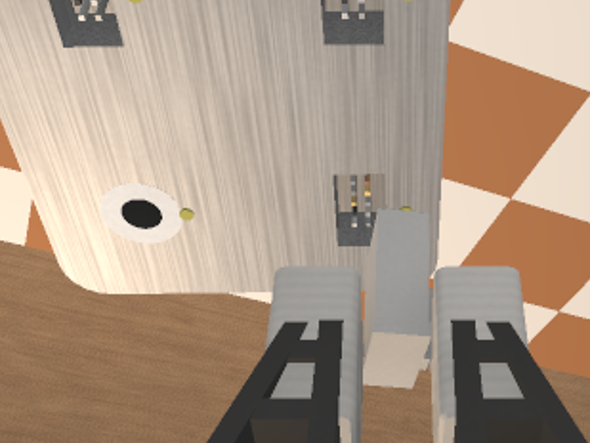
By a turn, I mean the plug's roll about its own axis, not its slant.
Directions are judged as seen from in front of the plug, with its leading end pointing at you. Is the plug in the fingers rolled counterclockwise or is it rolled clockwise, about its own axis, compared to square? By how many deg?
8 deg counterclockwise
